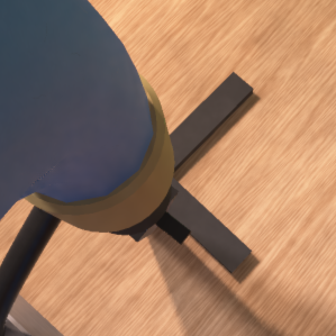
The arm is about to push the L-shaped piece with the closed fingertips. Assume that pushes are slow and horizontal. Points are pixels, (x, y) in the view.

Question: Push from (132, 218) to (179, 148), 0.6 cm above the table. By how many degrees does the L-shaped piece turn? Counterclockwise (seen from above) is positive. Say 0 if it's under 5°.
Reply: -21
